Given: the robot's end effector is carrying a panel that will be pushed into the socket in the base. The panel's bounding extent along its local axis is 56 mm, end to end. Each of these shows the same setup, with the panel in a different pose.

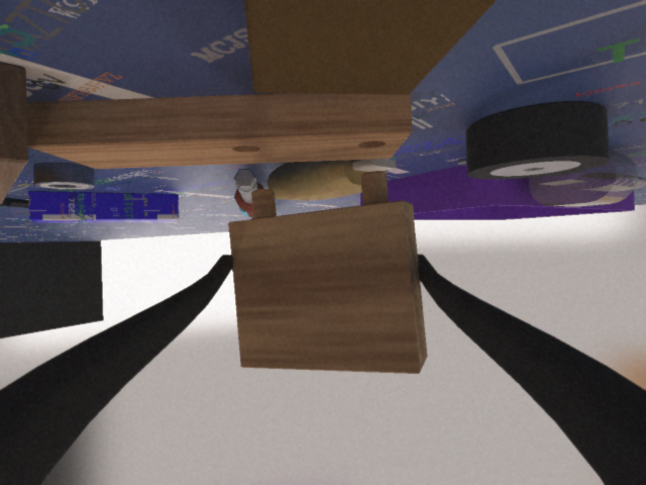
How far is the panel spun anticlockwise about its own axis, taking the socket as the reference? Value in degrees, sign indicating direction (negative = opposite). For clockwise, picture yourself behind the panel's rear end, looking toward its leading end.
22

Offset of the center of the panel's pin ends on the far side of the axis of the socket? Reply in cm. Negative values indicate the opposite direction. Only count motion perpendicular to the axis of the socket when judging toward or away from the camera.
0.50

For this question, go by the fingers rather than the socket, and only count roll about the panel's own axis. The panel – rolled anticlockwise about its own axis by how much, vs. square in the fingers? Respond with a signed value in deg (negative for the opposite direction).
22

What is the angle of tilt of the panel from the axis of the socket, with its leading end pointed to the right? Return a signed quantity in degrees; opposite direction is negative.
-3

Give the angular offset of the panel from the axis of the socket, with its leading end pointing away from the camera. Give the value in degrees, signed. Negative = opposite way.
0

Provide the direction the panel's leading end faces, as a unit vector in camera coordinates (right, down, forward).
[-0.09, -1.00, 0.01]

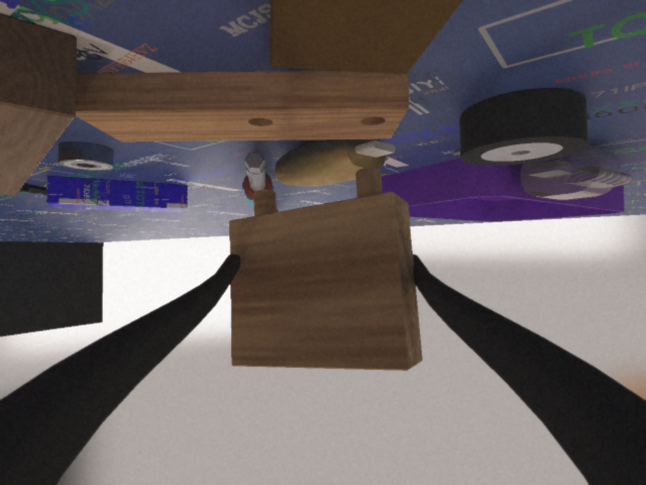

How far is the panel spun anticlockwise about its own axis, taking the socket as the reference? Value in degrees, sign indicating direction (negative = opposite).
27

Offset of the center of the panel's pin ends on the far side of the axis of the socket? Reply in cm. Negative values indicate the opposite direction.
-0.45

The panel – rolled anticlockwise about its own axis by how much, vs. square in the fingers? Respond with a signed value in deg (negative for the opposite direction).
27

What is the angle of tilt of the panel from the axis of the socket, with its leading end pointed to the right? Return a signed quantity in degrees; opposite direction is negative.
-2

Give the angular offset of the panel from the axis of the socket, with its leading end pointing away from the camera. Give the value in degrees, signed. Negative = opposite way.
7

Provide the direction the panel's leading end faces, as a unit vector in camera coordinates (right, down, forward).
[-0.05, -0.99, 0.16]

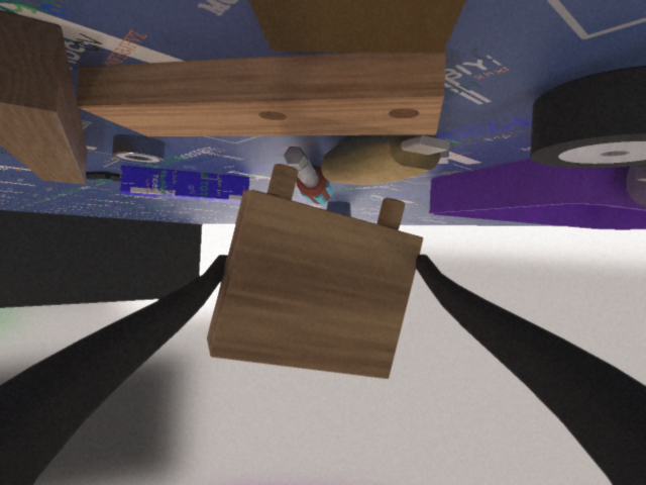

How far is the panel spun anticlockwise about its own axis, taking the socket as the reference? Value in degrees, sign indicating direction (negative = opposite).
-33

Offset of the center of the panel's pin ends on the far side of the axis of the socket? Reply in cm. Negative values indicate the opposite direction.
1.19

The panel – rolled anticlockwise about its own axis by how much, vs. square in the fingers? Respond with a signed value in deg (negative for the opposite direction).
-20

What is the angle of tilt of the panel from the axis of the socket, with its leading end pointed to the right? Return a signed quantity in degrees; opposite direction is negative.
11

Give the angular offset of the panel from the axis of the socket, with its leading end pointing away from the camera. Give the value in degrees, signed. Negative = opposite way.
0

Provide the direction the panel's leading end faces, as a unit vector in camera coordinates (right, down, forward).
[0.24, -0.97, 0.00]

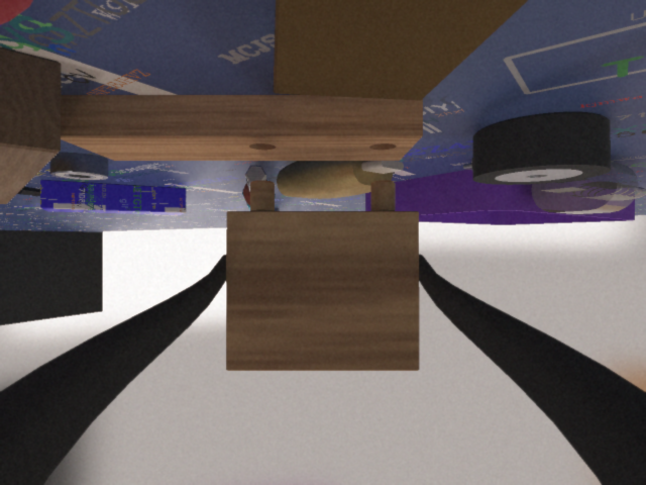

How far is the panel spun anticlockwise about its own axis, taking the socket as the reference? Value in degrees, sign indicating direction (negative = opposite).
0

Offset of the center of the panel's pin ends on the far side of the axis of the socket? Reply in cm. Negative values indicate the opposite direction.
0.00

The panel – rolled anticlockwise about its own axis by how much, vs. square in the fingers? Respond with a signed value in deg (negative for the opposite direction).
0

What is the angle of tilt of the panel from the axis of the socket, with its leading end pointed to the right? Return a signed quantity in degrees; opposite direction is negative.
0

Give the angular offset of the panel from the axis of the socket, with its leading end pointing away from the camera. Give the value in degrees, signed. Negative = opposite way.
0

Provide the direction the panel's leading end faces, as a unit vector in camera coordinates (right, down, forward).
[0.00, -1.00, 0.01]

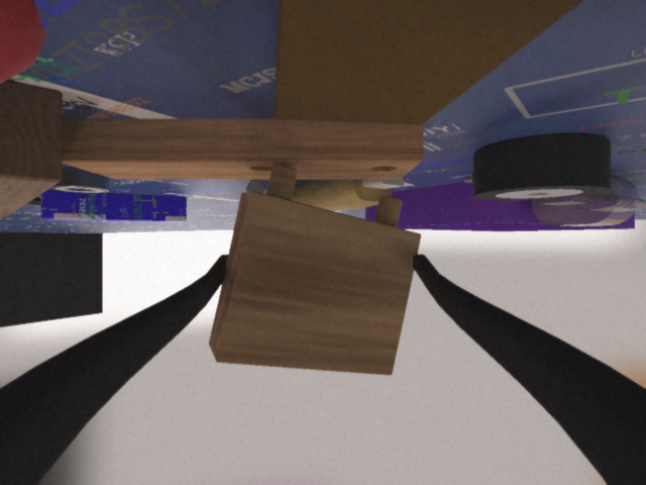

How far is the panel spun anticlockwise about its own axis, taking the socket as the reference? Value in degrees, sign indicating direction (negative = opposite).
-24

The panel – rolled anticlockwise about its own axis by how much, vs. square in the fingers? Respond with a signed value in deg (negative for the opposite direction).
-24

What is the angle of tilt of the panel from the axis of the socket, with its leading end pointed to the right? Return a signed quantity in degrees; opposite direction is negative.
12

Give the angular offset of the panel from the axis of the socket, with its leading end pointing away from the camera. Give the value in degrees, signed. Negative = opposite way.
1

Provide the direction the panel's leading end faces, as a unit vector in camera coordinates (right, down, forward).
[0.21, -0.98, 0.01]

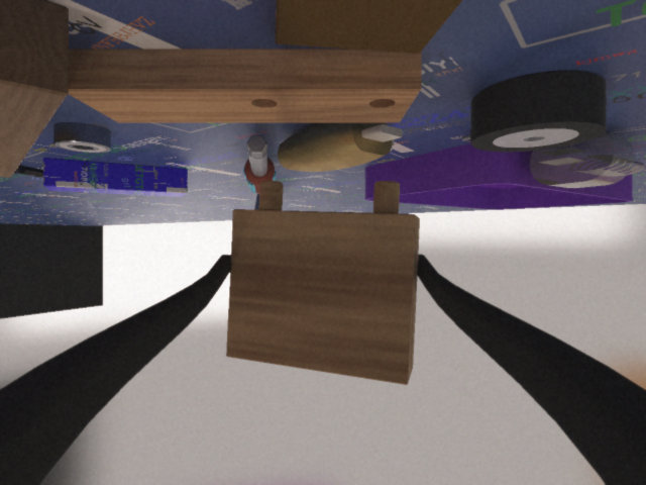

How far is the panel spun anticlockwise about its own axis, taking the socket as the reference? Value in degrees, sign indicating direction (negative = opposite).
18

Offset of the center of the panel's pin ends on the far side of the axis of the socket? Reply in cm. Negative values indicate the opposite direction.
-0.29

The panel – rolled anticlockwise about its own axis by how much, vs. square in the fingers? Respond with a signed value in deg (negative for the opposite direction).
18

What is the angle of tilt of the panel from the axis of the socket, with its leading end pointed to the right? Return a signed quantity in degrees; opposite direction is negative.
3

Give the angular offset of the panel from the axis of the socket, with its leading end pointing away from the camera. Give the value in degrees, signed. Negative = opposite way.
-1

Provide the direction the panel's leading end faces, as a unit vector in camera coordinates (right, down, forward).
[0.05, -1.00, -0.01]

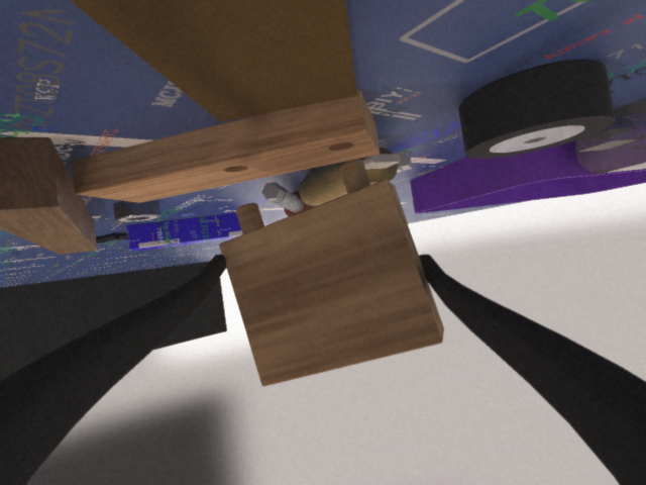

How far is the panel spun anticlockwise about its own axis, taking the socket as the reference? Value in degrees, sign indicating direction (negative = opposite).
4

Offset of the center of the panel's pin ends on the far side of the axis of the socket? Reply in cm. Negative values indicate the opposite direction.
-0.57

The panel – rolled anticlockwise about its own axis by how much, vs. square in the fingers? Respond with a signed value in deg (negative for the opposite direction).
19

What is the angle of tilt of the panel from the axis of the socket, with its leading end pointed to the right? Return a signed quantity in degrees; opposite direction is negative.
-10

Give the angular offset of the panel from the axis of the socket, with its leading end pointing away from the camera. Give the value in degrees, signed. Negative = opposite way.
3

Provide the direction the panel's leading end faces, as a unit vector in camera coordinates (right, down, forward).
[-0.31, -0.95, 0.08]

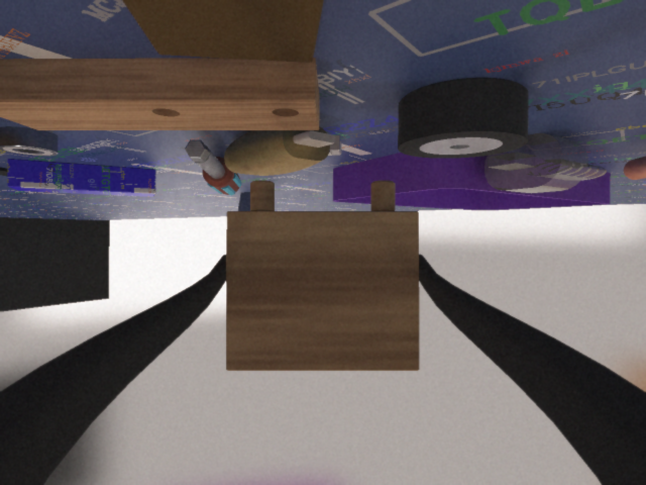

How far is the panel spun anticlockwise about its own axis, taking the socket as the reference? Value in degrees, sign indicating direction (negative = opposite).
-2

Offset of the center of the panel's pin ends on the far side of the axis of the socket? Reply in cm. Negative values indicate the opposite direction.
-0.41

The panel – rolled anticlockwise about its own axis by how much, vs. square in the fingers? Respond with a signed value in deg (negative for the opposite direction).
0

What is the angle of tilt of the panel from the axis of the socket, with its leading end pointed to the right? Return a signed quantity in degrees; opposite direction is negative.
0

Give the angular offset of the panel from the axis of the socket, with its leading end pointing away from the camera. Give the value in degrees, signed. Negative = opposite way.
1

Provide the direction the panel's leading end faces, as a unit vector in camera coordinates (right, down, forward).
[0.00, -1.00, 0.01]
